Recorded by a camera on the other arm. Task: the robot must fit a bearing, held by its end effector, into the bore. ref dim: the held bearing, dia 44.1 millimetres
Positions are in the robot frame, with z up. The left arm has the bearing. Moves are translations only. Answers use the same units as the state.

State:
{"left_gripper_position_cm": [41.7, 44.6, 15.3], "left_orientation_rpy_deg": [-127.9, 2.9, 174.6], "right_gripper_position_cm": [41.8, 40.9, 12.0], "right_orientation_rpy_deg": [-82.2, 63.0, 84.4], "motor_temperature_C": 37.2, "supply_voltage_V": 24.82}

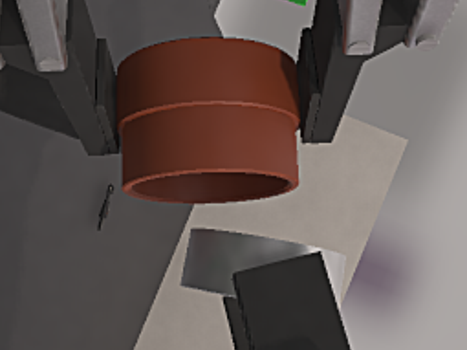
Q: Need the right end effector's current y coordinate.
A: 40.9
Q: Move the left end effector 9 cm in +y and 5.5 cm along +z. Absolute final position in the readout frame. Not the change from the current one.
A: [41.7, 53.6, 20.8]
